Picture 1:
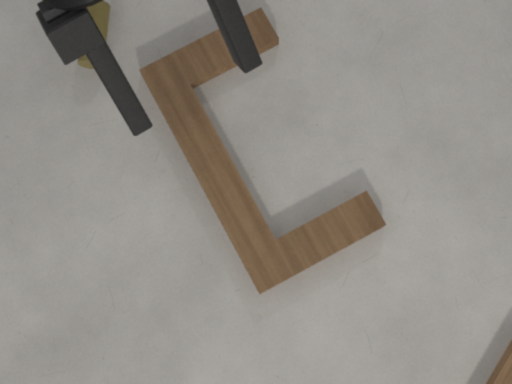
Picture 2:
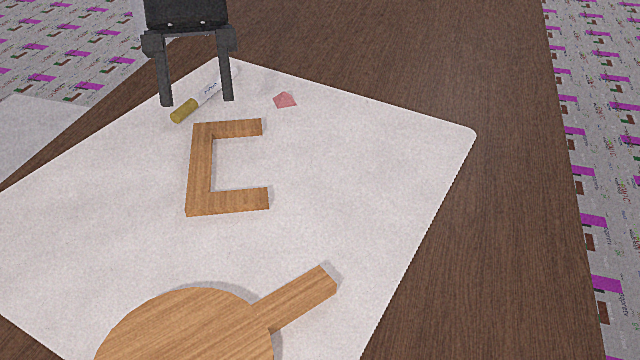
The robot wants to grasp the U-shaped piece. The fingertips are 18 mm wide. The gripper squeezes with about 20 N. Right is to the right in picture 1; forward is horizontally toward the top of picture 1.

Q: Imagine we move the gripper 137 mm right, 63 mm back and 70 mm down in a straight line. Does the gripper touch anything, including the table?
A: Yes.
